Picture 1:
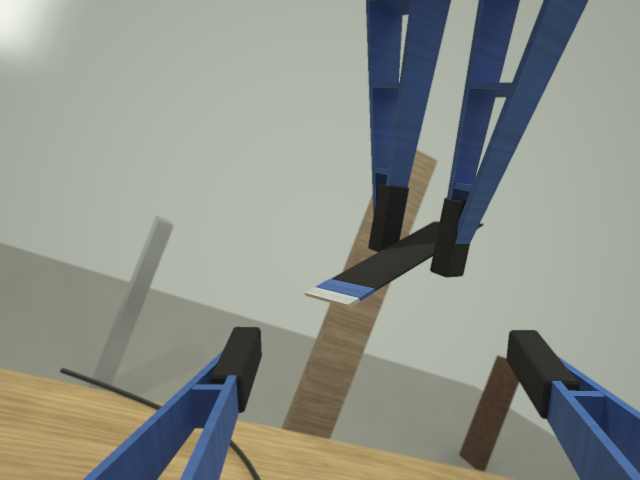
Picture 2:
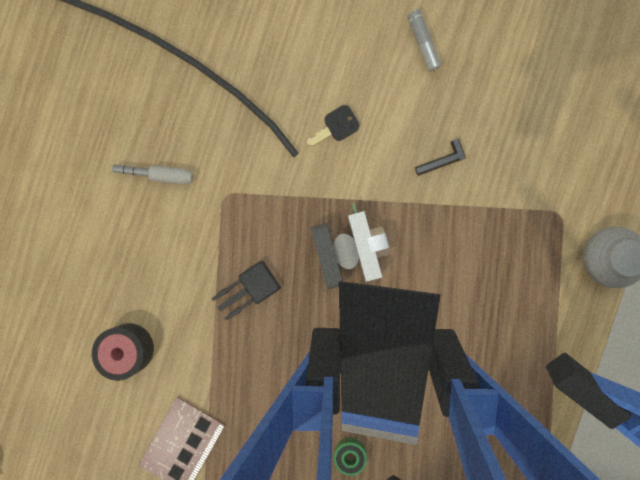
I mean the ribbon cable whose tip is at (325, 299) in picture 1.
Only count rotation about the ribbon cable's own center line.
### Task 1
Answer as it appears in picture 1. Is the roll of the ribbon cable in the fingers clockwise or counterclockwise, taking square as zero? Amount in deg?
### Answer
counterclockwise, 11 deg
